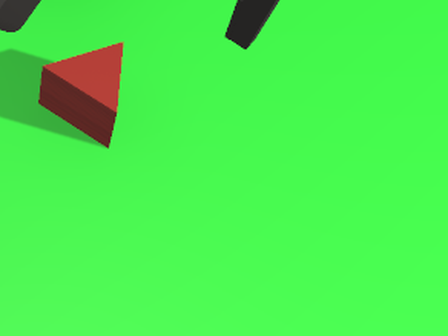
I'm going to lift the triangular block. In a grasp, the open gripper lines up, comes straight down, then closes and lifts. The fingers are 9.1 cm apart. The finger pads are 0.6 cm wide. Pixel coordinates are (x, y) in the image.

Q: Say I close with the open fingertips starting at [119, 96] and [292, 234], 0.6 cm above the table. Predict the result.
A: A finger hits the triangular block on the way in.
